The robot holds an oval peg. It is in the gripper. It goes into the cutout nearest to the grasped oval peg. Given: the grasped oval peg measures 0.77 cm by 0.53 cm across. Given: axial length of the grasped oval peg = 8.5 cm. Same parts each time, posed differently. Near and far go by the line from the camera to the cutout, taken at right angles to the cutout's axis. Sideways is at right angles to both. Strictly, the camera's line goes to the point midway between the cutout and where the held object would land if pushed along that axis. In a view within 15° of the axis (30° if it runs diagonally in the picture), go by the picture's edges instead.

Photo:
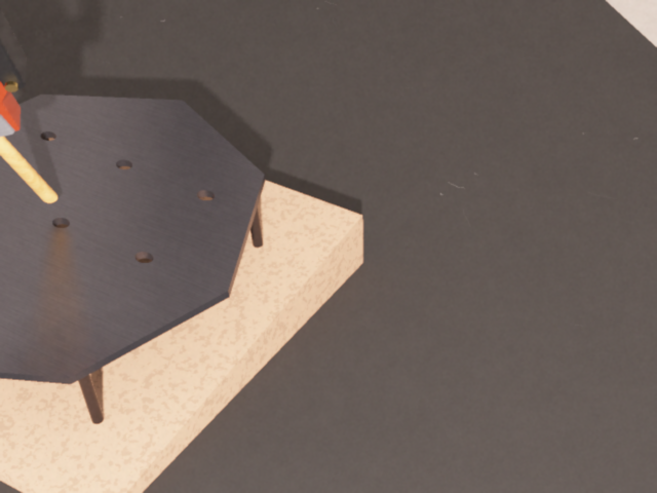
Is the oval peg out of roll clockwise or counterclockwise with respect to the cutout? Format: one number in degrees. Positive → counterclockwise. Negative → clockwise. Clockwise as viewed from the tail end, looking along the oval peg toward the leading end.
8
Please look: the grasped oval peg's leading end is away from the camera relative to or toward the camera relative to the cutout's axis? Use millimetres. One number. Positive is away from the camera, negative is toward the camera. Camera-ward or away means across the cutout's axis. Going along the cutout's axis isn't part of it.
7.8
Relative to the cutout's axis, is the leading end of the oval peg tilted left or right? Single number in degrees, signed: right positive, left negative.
16
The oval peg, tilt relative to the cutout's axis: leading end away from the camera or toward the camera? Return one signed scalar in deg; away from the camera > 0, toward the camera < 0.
14
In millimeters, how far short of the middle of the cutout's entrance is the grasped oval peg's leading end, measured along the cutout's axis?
8.6 mm

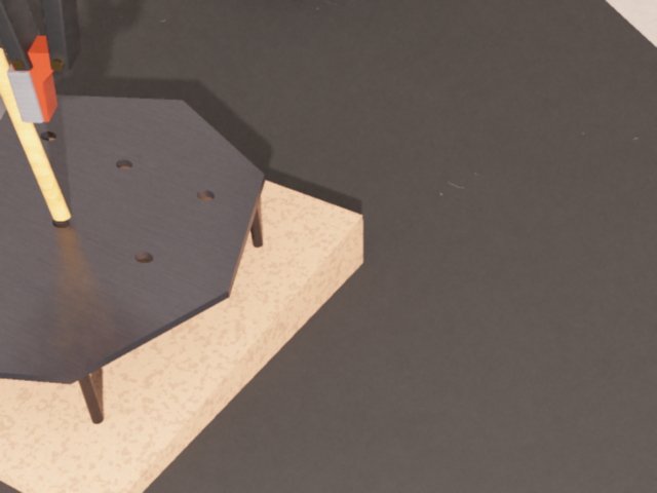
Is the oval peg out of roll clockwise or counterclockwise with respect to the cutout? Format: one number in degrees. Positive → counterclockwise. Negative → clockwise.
23
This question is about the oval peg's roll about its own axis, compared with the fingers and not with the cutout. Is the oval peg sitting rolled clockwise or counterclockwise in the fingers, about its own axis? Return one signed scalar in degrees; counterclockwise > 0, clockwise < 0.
0
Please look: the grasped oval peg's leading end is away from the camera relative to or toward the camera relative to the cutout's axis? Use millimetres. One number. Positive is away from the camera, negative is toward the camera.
0.8
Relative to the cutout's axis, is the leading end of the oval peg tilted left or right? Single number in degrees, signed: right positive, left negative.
4
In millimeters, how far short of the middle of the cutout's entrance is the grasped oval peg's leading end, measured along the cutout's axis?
2.3 mm

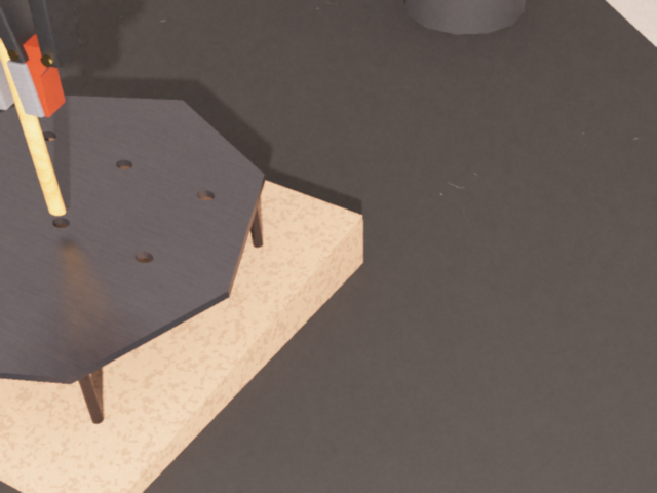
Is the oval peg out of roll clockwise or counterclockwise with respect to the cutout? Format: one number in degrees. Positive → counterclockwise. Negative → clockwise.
6
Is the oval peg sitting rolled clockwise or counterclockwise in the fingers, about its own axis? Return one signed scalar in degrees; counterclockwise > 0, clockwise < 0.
0
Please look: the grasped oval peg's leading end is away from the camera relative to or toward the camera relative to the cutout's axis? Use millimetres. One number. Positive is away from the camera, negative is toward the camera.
-3.0
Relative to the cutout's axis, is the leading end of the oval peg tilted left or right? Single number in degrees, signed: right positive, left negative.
0
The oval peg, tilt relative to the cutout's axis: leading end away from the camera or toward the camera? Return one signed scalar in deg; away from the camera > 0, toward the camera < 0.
0
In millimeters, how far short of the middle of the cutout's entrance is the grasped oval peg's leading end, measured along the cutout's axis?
9.1 mm

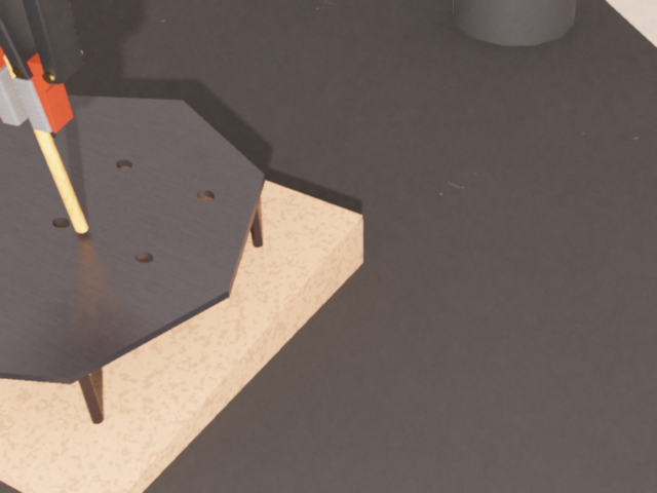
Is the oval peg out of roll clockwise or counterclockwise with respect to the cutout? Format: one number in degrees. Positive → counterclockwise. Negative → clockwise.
-26
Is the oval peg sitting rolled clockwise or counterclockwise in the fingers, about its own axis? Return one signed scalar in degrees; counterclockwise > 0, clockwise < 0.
-28
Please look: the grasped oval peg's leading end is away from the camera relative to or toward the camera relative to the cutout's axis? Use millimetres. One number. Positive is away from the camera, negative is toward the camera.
-9.1
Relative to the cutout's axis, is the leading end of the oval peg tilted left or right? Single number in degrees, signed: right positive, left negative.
5
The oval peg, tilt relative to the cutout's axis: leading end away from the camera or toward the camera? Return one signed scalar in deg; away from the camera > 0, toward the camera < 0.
-5
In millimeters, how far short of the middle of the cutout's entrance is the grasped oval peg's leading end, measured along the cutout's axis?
1.9 mm

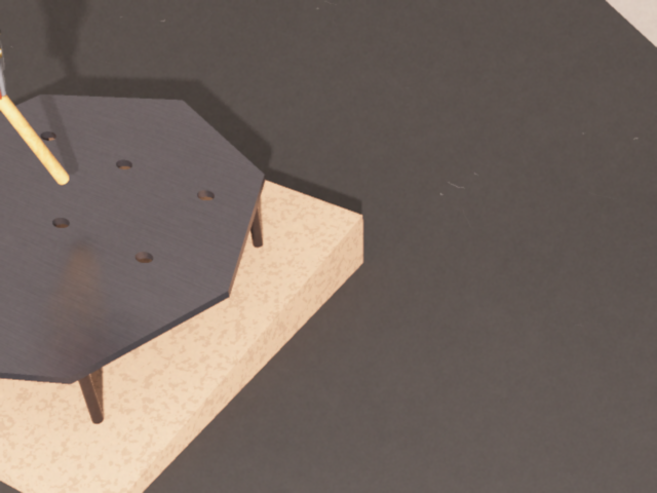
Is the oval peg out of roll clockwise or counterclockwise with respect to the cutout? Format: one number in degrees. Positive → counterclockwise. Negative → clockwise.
-26
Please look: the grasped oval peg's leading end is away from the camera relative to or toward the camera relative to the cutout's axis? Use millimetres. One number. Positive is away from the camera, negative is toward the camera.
3.6
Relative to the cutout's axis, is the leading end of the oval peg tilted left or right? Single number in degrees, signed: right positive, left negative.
18
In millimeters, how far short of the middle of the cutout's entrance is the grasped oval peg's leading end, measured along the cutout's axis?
19.4 mm

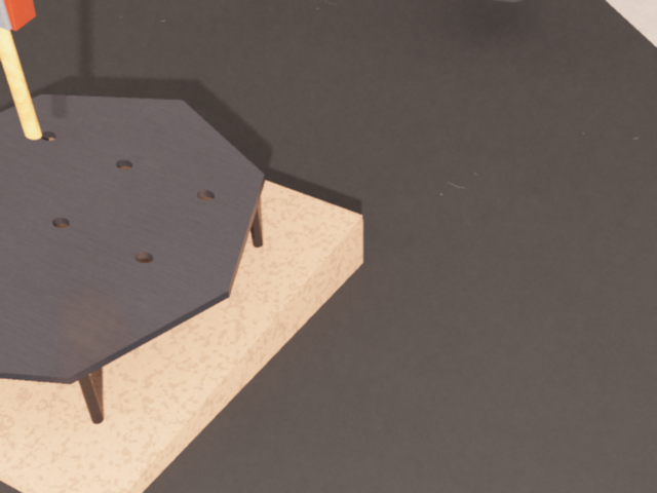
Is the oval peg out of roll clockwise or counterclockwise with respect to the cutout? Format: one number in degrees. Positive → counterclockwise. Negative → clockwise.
0
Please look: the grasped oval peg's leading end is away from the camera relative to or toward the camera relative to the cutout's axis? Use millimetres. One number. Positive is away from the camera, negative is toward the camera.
0.0
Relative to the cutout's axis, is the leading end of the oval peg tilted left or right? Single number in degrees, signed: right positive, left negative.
0
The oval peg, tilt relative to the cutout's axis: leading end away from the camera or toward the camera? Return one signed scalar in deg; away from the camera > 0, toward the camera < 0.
0
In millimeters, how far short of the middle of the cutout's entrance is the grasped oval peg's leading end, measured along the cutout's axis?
47.6 mm

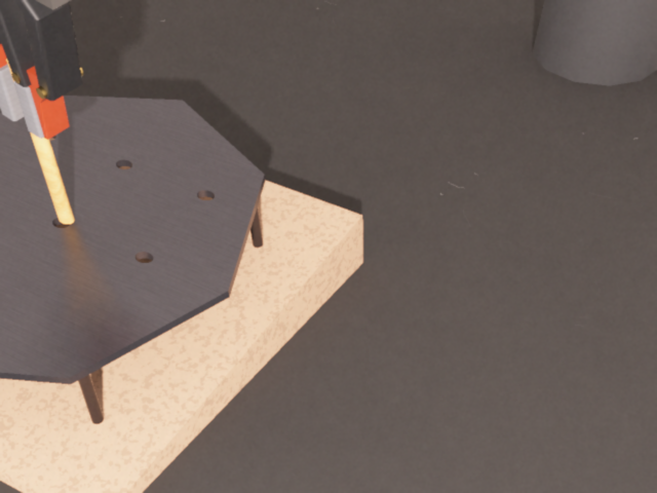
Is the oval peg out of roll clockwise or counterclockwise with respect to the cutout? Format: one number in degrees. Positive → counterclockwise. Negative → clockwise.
-2
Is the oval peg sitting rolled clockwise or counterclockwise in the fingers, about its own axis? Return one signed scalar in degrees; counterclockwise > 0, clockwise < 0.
9
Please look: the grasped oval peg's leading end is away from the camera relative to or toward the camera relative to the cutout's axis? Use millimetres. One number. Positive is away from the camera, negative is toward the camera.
0.3
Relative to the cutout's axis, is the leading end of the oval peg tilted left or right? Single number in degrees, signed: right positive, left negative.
1
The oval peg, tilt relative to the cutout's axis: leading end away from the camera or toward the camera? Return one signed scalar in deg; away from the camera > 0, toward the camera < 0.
3
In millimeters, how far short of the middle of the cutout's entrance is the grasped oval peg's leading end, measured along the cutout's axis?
0.8 mm
